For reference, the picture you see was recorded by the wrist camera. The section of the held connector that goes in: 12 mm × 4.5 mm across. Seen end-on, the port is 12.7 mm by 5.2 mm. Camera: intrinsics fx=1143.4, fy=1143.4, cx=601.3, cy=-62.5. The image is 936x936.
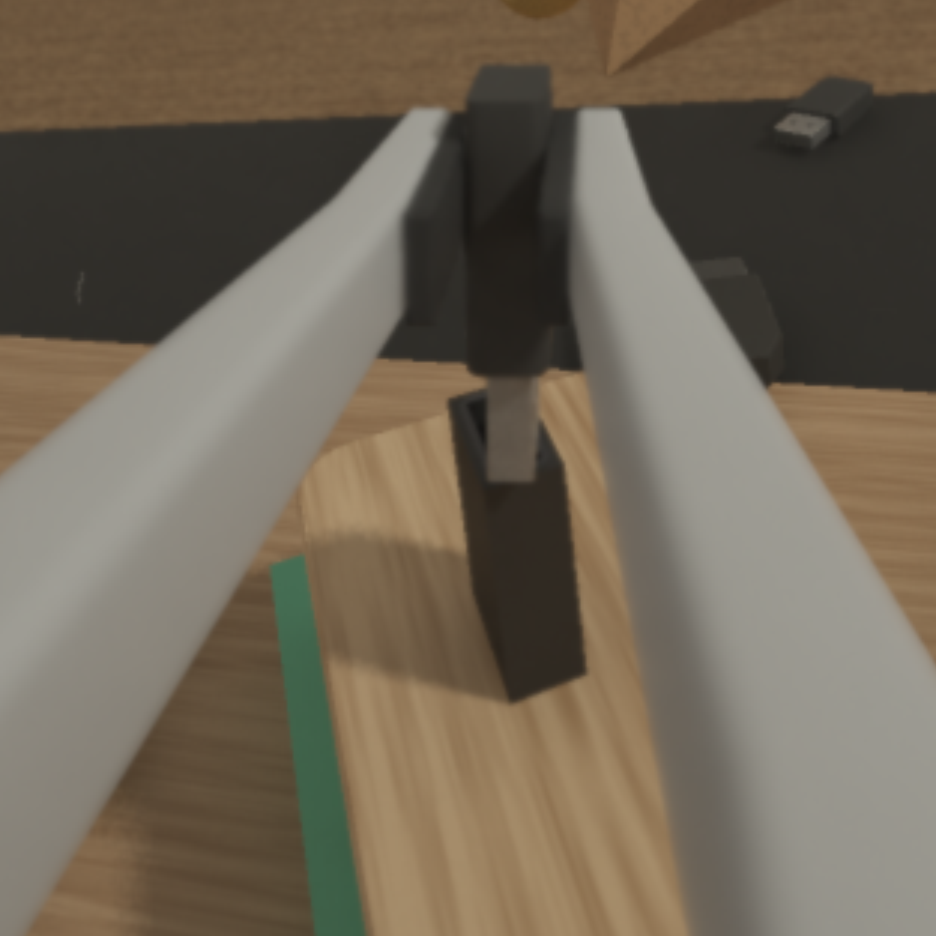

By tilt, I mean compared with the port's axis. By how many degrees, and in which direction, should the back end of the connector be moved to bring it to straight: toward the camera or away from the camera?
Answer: 7°, toward the camera
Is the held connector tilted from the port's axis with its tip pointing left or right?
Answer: Left
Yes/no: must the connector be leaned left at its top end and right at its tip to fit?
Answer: yes
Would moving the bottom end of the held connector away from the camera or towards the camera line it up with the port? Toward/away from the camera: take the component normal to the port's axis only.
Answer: Away
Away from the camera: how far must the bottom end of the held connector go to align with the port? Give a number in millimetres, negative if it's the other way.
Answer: +4.8
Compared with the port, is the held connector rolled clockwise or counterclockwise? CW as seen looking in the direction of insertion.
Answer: Clockwise
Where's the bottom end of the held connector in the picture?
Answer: [515, 449]
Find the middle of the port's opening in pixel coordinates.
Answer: [502, 429]
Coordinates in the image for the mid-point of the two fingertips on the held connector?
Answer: [514, 153]
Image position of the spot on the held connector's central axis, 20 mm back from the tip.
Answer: [512, 264]
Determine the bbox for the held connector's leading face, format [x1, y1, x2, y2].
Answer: [487, 418, 539, 483]
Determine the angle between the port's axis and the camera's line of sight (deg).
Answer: 53
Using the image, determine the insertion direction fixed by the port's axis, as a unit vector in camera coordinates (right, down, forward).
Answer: [0.08, 0.97, 0.25]
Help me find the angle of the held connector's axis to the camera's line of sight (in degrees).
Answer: 59
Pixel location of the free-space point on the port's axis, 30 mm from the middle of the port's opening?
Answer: [472, 176]
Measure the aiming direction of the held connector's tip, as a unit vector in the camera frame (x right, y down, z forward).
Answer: [0.00, 0.99, 0.12]
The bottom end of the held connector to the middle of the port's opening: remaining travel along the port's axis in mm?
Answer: 1.0 mm
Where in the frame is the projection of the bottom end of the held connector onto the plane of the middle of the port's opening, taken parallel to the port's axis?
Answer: [516, 457]
